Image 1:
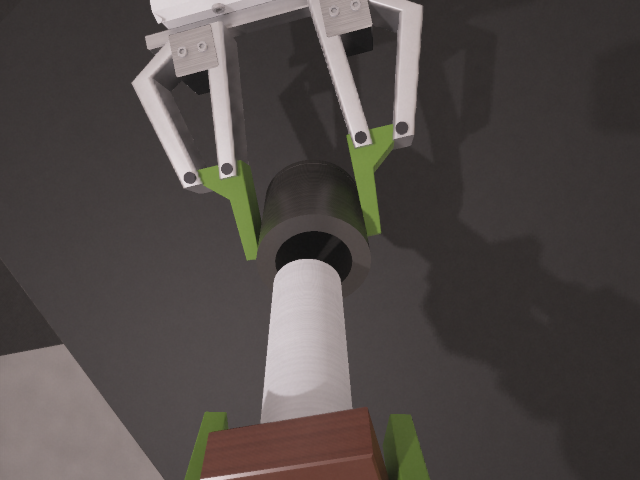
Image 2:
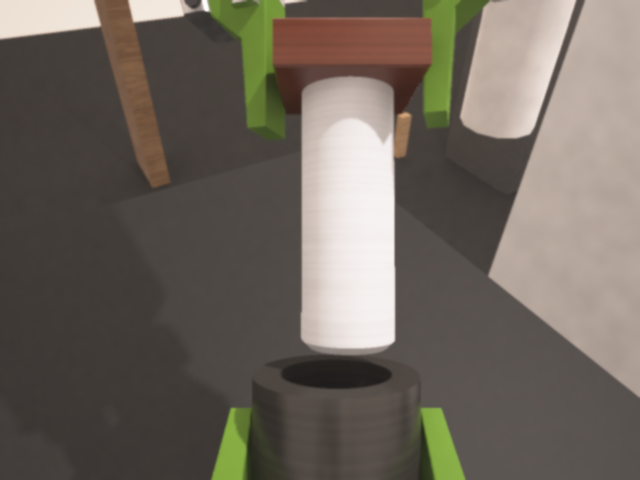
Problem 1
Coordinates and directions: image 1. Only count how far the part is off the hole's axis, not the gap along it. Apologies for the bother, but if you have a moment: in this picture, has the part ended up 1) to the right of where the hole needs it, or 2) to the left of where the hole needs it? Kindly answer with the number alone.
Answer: 2
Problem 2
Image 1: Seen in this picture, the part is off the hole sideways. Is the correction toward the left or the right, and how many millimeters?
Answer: Toward the right, 2 mm
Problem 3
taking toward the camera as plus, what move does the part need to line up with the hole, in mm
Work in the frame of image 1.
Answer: +4 mm
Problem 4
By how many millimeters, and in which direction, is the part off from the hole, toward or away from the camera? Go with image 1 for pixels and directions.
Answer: 4 mm away from the camera
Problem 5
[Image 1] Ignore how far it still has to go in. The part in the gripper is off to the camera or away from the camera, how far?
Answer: Away from the camera, 4 mm.
